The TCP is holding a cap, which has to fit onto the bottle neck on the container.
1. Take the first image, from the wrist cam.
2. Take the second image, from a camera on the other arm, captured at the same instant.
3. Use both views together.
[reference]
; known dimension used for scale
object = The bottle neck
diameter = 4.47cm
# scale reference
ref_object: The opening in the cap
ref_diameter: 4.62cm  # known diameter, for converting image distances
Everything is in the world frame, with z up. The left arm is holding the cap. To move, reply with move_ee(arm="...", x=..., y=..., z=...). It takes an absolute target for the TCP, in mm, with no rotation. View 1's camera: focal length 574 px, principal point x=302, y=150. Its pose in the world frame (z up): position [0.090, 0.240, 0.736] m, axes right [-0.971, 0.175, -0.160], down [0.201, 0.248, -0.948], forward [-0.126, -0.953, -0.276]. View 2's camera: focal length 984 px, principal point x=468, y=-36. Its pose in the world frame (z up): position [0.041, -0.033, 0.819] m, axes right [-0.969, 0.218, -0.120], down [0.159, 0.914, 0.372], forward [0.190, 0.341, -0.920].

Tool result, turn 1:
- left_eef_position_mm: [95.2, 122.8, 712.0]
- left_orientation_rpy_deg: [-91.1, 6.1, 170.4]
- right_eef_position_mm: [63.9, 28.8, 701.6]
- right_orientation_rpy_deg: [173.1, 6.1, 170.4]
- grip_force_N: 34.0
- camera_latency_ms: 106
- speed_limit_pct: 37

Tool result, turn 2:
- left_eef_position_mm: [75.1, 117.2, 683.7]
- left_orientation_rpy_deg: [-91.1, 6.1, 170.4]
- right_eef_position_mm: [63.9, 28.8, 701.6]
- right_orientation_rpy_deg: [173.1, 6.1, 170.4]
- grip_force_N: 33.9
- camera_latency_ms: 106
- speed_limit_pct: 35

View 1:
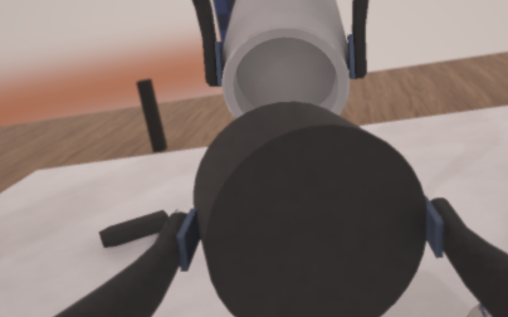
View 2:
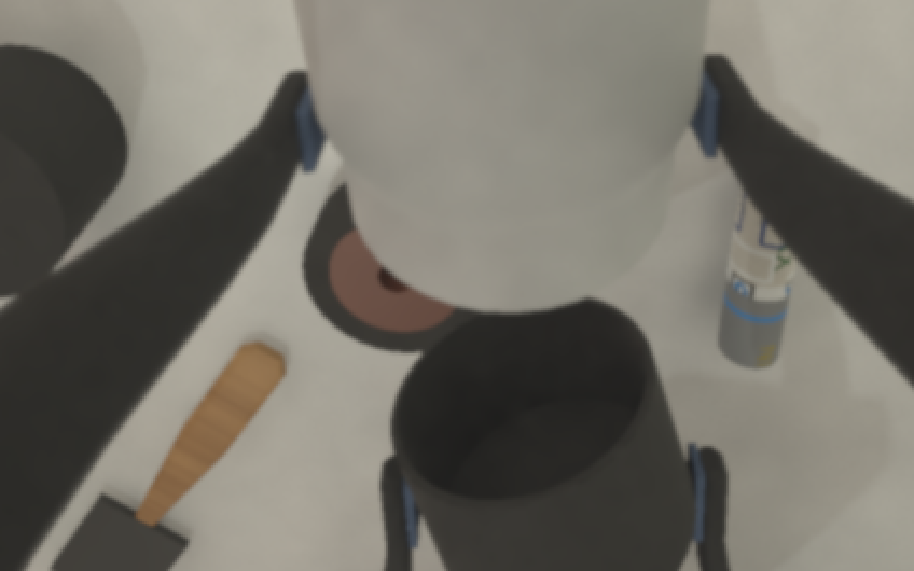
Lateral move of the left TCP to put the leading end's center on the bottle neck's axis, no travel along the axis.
move_ee(arm="left", x=75.1, y=118.1, z=686.9)

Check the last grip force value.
33.9 N
